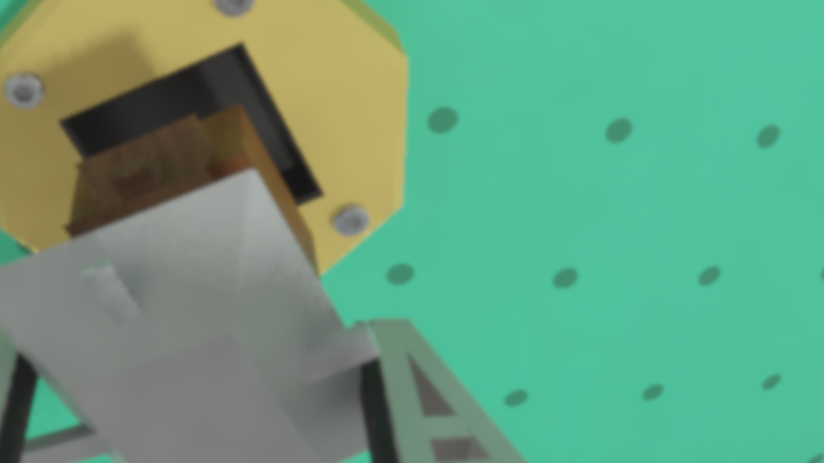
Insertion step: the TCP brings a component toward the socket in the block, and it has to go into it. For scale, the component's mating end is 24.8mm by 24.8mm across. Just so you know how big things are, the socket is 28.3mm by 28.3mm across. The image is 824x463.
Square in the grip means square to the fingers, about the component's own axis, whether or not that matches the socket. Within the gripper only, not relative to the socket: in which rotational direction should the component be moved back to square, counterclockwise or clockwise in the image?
Clockwise

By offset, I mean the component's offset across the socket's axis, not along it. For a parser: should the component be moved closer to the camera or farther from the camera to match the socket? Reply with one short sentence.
It should be moved closer to the camera.
